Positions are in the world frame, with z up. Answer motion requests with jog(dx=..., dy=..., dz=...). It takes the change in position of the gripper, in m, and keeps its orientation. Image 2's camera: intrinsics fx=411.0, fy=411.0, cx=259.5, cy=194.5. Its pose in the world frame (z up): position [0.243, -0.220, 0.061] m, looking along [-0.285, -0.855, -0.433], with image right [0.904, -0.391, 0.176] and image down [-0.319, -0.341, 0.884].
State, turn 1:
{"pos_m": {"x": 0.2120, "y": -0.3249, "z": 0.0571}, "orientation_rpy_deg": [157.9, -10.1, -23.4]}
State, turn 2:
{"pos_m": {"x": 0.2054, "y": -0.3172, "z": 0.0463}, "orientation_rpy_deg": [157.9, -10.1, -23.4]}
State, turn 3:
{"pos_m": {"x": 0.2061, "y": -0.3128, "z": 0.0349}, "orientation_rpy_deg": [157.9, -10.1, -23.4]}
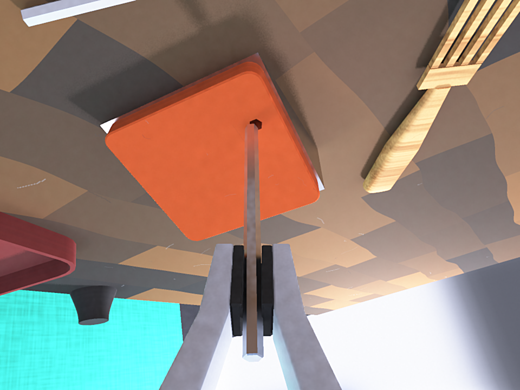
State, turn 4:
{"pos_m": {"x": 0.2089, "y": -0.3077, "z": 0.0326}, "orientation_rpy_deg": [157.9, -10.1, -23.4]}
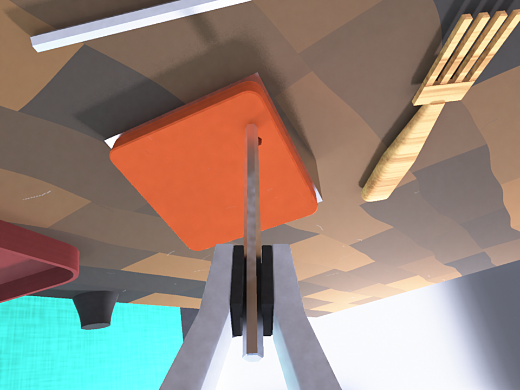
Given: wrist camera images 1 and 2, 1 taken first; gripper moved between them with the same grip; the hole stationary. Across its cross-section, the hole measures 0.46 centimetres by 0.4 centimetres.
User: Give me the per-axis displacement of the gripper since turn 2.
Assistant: {"x": 0.0035, "y": 0.0095, "z": -0.0137}
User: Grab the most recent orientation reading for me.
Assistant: [157.9, -10.1, -23.4]
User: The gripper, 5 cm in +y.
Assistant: jog(dx=0.0000, dy=0.0500, dz=0.0000)
